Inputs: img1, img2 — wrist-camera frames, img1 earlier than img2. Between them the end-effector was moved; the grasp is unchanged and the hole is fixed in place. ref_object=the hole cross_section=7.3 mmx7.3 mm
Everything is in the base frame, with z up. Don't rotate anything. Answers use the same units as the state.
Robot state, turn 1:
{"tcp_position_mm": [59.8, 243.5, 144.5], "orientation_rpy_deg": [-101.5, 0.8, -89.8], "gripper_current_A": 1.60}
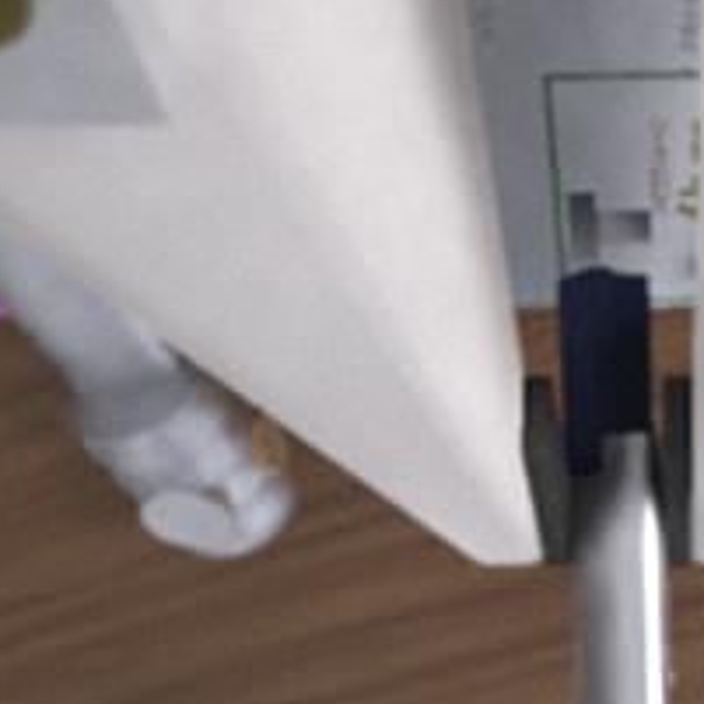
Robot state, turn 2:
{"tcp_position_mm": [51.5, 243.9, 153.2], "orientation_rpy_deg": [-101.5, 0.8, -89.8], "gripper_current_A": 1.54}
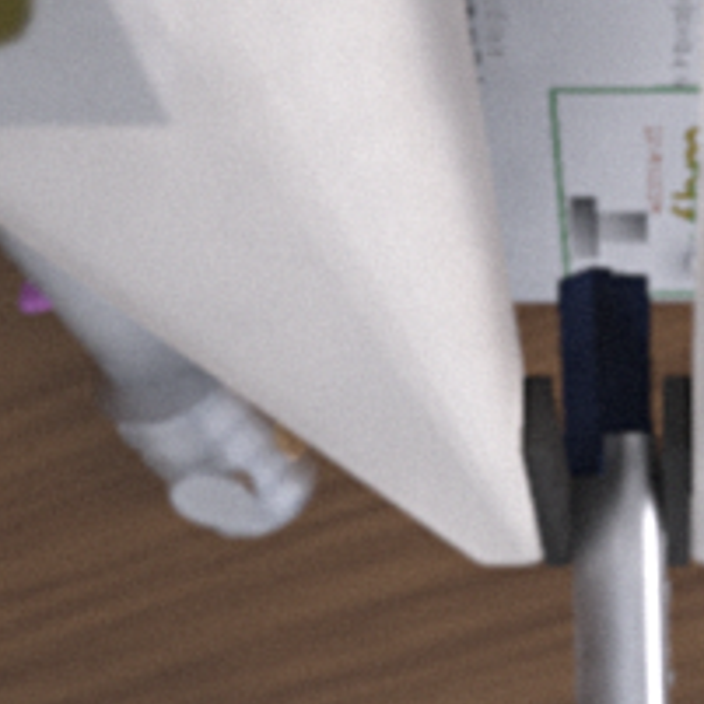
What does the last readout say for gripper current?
1.54 A
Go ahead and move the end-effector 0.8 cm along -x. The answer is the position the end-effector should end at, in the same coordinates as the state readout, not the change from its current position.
[43.5, 243.9, 153.2]
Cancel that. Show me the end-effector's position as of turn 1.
[59.8, 243.5, 144.5]
